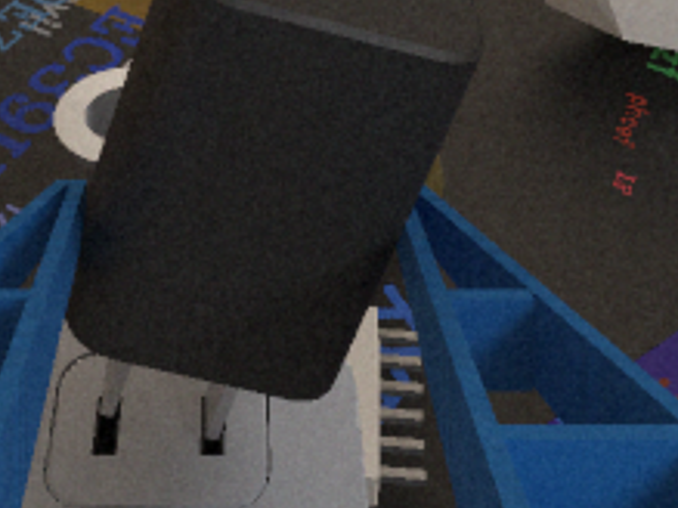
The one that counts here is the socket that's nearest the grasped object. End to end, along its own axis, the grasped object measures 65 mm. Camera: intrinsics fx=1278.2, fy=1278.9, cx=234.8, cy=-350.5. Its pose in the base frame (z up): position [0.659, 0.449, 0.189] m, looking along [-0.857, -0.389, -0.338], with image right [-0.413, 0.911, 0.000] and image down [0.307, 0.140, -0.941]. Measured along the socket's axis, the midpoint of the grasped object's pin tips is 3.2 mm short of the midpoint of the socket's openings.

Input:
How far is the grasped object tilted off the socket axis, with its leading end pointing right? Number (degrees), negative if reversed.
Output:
-17
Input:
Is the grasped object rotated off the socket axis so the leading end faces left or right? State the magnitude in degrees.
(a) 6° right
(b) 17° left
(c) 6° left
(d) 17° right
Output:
b
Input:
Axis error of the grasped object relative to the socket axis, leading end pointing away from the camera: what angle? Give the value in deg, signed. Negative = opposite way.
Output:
2
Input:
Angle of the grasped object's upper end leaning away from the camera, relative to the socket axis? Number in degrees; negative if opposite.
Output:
-2
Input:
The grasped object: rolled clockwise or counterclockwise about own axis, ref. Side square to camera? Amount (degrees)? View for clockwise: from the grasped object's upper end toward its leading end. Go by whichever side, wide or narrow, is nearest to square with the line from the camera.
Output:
Counterclockwise, 16°
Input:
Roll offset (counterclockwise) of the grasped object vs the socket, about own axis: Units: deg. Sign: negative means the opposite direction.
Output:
0
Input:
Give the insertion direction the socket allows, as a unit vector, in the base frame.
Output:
[0.00, 0.00, -1.00]
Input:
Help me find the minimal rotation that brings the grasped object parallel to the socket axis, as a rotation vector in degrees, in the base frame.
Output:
[16, 7, 0]
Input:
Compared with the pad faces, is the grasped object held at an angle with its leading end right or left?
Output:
Left
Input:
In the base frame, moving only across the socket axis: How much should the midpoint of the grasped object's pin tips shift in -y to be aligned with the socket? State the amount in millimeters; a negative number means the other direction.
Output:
0.0
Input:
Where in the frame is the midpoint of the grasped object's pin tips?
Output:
(159, 405)
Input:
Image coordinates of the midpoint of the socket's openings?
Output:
(160, 425)
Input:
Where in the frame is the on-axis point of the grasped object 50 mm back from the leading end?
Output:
(288, 74)
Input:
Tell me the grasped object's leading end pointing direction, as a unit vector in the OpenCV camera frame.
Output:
[-0.29, 0.90, 0.33]
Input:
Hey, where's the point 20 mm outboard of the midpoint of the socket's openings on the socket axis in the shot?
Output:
(156, 296)
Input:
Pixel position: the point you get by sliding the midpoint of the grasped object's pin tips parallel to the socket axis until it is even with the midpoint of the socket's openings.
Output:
(160, 425)
